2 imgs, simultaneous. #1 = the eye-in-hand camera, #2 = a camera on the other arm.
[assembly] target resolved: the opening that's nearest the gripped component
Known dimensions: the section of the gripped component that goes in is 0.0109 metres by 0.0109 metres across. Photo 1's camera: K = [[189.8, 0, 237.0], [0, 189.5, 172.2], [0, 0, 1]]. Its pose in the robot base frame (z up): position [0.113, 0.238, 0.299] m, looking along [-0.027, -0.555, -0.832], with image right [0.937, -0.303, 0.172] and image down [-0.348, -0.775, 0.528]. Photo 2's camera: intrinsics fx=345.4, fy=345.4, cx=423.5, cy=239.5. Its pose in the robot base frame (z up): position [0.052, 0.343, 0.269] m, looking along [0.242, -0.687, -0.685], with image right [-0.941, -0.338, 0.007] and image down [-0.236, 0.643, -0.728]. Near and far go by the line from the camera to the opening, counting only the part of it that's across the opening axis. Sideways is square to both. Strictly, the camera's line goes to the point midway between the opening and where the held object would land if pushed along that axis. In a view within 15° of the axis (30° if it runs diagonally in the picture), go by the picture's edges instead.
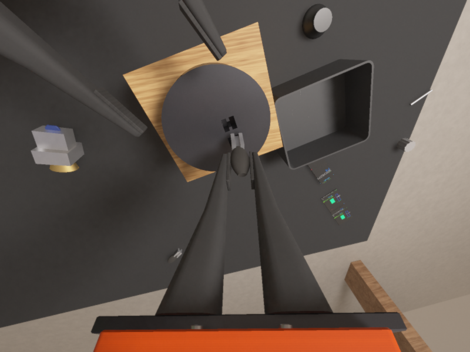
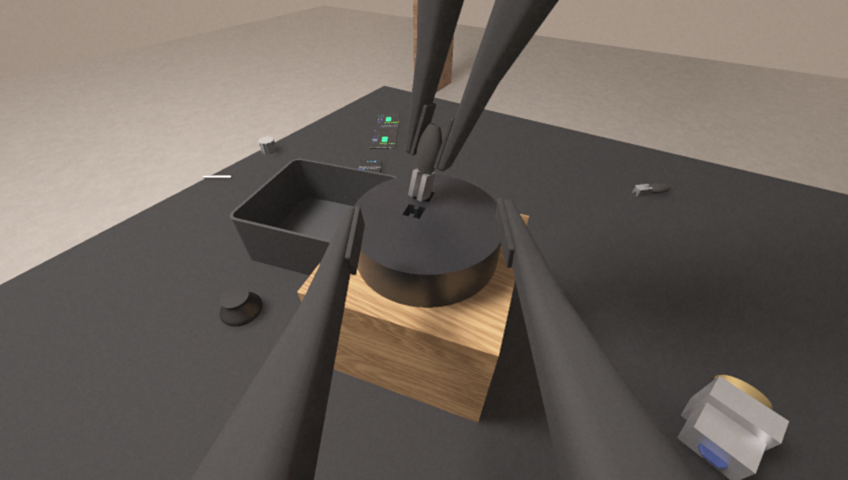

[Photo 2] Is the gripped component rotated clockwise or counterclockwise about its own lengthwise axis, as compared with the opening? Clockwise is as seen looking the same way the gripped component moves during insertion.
Clockwise
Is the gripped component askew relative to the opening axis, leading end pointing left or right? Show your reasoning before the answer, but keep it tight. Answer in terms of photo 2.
Leading end at (418, 196)
30 mm back along its center line: (428, 154)
If it were straight, that would be at (418, 157)
The difference has a component of 9.7 px right
At about 1.59 px/mm, that's 9.7 / 1.59 = 6.1 mm
Its tail end leans asin(6.1 / 30) = 12° that way, so its leading end points left
=> Left
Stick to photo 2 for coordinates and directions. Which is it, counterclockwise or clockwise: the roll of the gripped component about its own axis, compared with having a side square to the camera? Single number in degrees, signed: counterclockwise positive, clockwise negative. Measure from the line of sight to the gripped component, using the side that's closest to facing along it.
-29
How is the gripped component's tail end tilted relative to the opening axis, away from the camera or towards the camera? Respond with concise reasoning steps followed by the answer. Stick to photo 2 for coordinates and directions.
If it were straight, the gripped component would be seen about 54° from end-on
It's seen about 63° from end-on
Its tail end leans 63 - 54 = 9° away from the camera, so its leading end points towards the camera
=> Away
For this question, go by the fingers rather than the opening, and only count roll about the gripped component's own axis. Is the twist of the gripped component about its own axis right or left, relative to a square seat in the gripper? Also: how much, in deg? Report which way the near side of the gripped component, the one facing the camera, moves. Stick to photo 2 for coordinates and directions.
Left, 3 degrees
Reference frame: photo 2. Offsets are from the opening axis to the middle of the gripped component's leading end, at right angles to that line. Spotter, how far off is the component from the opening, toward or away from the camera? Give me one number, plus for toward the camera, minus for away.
+3.3 mm
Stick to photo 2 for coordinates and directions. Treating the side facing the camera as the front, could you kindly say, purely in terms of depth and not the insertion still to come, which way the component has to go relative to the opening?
Toward the back
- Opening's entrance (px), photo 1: (235, 141)
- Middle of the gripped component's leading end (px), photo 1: (236, 137)
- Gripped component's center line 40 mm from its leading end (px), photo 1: (241, 166)
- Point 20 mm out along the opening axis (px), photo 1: (239, 150)
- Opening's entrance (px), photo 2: (423, 195)
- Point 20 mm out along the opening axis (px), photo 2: (423, 170)
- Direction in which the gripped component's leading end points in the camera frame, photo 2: [-0.21, 0.81, 0.55]
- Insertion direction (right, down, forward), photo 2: [-0.01, 0.73, 0.69]
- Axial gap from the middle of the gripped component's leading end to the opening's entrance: 1.8 mm
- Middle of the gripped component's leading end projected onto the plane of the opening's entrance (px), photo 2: (418, 198)
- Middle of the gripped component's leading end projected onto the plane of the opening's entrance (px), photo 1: (236, 137)
